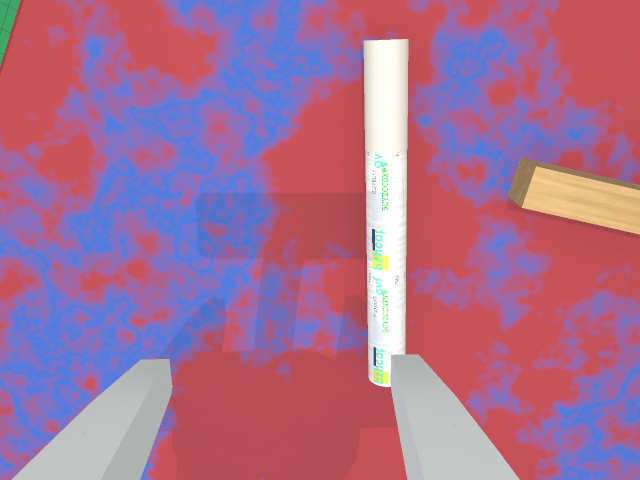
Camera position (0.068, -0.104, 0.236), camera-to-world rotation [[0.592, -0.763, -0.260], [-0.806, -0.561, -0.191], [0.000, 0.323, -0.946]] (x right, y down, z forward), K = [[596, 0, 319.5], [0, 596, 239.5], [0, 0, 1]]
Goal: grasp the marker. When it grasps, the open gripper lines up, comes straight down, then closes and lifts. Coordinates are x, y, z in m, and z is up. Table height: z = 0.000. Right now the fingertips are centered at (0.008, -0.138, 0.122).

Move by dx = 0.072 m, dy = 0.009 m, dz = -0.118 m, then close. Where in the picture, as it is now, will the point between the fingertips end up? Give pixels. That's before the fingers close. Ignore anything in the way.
(392, 54)

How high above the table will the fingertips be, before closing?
0.005 m

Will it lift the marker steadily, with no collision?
Yes

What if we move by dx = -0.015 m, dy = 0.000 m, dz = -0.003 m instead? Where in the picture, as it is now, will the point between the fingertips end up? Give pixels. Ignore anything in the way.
(243, 410)

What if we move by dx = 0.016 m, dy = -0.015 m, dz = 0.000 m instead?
(379, 353)

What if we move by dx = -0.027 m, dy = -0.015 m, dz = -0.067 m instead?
(281, 345)

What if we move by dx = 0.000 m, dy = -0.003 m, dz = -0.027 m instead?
(295, 322)
